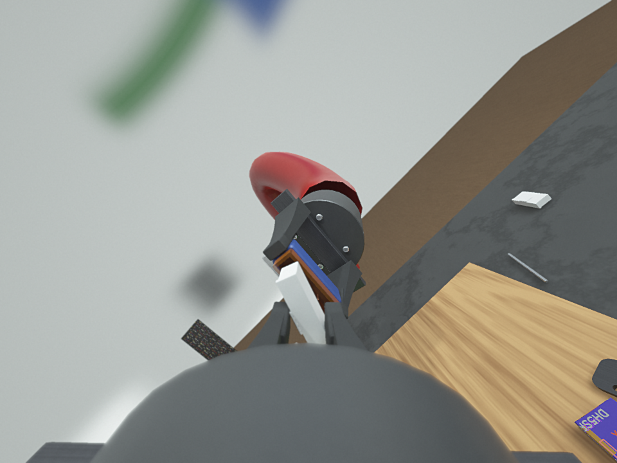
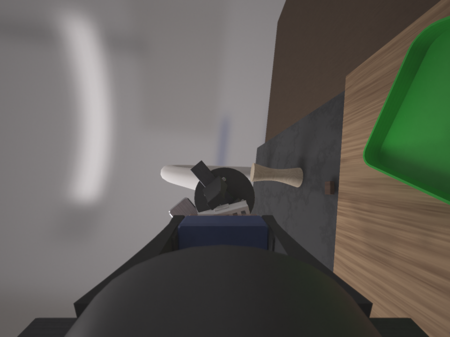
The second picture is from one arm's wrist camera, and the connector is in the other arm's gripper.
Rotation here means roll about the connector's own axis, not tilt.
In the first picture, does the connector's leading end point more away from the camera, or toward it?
away
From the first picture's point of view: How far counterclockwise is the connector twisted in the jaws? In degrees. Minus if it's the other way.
26
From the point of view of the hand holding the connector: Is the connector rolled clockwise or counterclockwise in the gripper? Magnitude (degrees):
counterclockwise, 26 deg
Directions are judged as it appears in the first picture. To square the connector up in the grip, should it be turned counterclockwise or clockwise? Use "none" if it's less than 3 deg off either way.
clockwise
